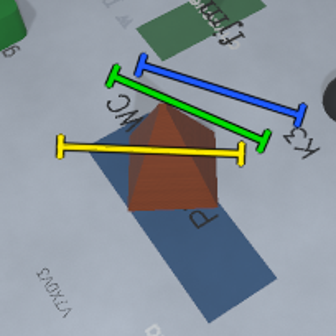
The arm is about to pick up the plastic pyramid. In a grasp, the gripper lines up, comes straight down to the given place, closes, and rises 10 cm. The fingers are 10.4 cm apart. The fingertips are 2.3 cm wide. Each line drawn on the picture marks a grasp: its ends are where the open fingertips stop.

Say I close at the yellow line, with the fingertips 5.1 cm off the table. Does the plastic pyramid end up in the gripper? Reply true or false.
true
